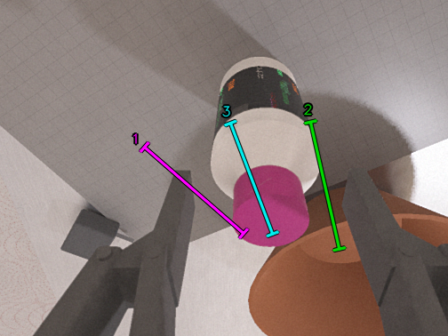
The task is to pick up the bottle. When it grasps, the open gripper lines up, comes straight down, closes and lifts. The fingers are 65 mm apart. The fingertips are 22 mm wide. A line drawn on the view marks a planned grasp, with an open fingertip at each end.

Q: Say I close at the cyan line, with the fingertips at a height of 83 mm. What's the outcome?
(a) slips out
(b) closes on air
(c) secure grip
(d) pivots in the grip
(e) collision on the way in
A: c
